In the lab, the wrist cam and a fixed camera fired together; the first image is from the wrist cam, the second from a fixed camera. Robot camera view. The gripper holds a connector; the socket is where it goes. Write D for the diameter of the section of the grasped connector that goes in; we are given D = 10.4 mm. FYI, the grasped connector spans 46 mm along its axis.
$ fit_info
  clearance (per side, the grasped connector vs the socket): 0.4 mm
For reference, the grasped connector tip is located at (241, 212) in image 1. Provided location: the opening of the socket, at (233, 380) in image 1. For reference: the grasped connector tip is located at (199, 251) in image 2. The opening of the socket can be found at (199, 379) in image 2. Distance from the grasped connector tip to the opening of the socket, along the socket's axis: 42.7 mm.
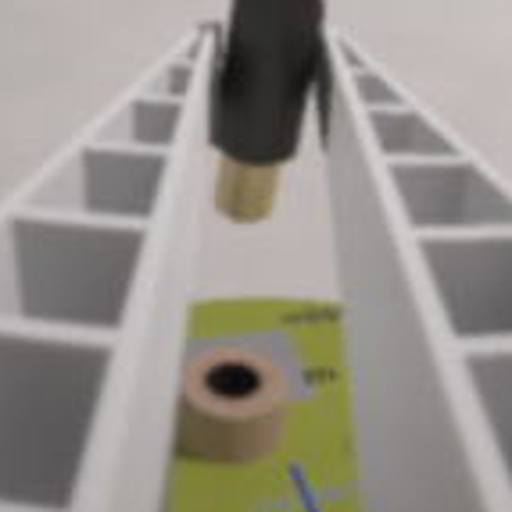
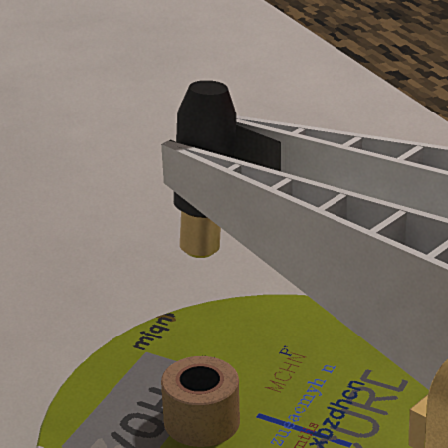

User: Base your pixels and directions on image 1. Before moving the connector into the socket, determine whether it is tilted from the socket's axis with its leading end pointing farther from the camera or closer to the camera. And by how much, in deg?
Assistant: 1 deg farther

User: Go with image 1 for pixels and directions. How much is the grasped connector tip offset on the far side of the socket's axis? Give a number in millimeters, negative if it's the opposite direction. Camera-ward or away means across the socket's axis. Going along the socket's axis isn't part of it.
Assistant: -1.8

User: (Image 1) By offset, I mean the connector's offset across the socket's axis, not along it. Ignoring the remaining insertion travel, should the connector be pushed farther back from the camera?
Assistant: Yes.

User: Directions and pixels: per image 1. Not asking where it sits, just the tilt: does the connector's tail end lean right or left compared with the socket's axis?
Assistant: Right
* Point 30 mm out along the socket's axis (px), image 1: (238, 264)
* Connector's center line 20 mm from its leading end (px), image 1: (260, 110)
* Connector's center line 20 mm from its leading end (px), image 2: (203, 181)
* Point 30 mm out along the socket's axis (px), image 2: (195, 289)
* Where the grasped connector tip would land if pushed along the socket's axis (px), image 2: (205, 381)
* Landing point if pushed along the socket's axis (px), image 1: (234, 386)
